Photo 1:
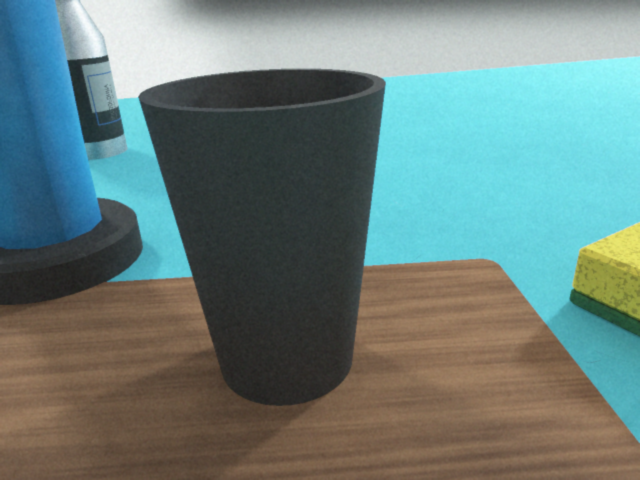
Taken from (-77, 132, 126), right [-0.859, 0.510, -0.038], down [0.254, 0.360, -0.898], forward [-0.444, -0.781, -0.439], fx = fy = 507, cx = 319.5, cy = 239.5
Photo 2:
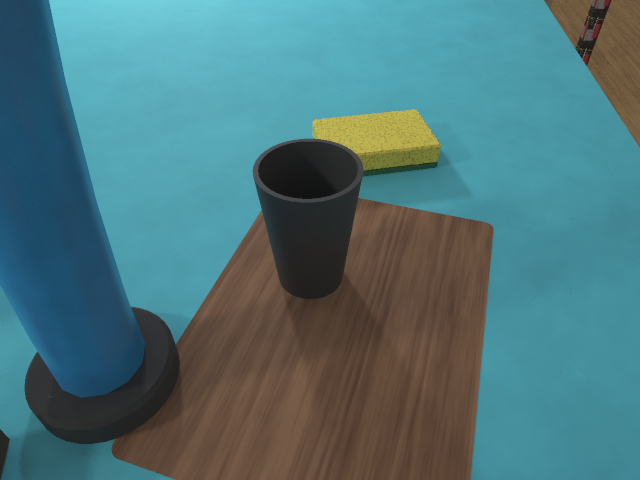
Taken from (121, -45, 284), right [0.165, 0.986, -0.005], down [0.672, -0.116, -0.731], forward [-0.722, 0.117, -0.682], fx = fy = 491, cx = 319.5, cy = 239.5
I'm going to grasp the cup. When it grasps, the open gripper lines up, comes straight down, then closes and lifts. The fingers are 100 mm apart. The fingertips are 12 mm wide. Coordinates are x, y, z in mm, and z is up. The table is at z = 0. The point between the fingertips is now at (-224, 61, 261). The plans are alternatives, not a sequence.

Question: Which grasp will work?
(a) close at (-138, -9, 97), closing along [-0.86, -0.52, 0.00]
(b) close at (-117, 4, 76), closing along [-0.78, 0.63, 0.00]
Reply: (a)

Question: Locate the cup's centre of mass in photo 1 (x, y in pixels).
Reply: (277, 243)
